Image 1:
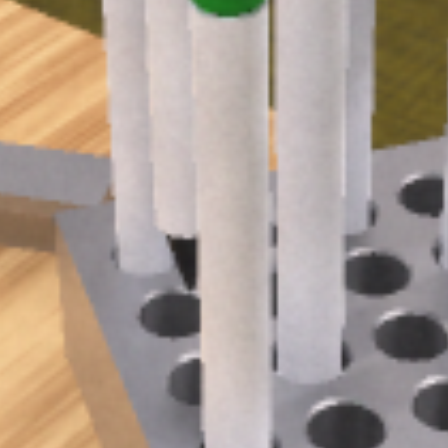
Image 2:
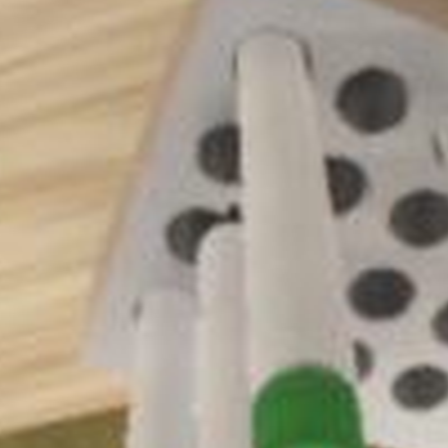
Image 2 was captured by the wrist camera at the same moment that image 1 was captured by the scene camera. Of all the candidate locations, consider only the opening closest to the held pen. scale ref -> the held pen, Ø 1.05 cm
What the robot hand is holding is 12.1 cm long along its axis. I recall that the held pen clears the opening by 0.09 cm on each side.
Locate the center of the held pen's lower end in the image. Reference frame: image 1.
(190,290)

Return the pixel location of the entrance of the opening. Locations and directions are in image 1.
(175,312)

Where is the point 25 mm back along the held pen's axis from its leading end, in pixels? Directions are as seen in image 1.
(185,166)

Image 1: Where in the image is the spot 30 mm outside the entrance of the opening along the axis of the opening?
(169,166)

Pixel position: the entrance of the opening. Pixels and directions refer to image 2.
(233,157)

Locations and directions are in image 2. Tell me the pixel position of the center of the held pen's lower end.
(233,203)

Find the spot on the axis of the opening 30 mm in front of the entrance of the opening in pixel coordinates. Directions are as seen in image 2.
(235,253)

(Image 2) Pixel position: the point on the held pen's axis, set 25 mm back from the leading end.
(235,291)

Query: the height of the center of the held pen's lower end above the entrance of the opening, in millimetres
8

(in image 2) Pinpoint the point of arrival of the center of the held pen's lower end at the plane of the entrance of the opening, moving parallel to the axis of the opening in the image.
(233,181)

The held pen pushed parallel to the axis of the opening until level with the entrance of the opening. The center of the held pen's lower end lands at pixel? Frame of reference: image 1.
(191,326)

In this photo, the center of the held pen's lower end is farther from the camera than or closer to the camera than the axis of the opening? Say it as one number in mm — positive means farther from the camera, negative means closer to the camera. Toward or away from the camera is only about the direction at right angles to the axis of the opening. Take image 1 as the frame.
-4

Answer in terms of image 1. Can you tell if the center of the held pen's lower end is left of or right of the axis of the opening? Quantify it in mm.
3 mm right

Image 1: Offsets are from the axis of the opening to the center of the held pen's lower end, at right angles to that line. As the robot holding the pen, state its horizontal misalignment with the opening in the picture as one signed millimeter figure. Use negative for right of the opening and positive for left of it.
-3 mm
